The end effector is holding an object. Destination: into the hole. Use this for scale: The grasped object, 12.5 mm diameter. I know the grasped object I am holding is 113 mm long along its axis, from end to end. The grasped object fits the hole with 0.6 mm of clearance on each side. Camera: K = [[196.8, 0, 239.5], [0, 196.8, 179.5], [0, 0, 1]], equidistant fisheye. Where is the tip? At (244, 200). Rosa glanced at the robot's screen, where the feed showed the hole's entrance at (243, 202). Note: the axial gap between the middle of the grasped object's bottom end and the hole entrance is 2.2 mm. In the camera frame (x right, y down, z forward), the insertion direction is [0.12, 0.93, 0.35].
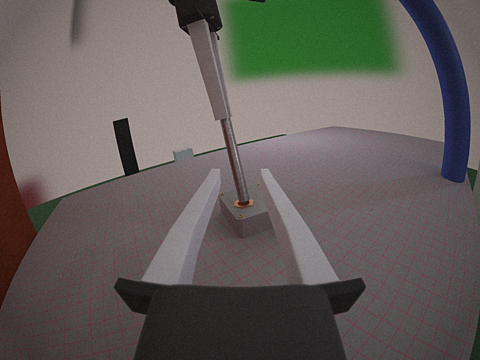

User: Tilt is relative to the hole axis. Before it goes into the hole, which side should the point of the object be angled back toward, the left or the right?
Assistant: It should be angled back toward the left.
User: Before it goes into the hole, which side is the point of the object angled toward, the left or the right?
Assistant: It's angled toward the right.
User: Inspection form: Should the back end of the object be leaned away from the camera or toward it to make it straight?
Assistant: The back end should be leaned 18° toward the camera.
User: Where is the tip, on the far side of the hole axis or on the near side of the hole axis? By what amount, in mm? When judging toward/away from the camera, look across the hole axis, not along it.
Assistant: Can't tell exactly from this view: probably between 7.0 mm to the near side and 4.0 mm to the far side. A closer look or another angle would help.
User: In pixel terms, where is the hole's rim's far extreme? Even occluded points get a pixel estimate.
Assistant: (243, 200)
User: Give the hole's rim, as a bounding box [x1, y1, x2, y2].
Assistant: [237, 200, 249, 205]
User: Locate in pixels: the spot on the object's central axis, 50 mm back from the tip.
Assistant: (234, 158)
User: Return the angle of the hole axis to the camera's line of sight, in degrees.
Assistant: 63°
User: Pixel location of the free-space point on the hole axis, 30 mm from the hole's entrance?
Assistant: (240, 178)
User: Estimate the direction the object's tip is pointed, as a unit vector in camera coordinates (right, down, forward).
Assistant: [0.23, 0.97, 0.04]
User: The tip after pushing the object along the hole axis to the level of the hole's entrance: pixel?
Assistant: (244, 202)
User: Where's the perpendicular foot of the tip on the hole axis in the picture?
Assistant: (243, 201)
